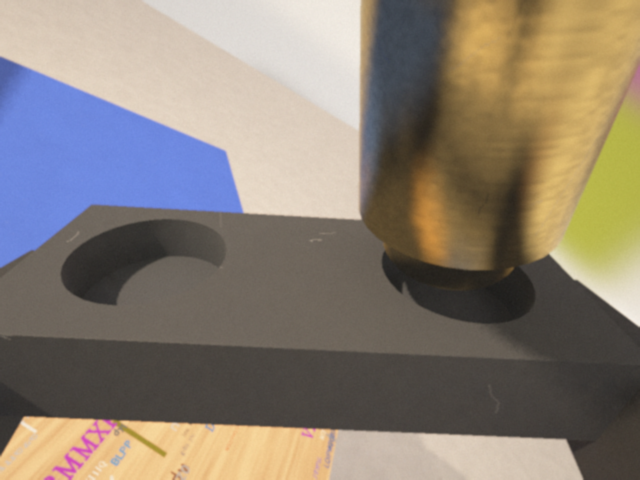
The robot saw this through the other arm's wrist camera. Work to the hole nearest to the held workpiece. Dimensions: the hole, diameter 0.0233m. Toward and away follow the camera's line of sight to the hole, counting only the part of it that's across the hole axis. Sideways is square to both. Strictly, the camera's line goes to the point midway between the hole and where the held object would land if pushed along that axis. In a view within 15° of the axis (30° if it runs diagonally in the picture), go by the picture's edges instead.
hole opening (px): (454, 271)
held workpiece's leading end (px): (446, 247)
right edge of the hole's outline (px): (535, 294)
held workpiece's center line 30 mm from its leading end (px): (487, 40)
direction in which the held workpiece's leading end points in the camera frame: [0.06, 0.79, 0.61]
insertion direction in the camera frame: [-0.06, 0.85, 0.52]
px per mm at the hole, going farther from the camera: 3.4
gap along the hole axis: 2.3 mm
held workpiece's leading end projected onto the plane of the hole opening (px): (442, 259)

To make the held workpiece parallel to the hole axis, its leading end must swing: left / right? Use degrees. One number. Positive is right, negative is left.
-3

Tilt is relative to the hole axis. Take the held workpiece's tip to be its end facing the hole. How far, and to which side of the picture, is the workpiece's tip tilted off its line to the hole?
3° to the right

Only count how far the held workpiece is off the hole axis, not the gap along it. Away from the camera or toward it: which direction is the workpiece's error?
Away from the camera.

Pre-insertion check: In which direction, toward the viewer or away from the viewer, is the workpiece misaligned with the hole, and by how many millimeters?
Away from the viewer, 2.5 mm

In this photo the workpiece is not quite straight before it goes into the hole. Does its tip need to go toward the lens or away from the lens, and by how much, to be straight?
Toward the lens, 9°

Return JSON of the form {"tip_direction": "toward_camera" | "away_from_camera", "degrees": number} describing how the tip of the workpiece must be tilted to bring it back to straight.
{"tip_direction": "toward_camera", "degrees": 9}

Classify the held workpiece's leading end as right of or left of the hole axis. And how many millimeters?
left, 2.3 mm

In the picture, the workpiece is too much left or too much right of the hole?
Too much left
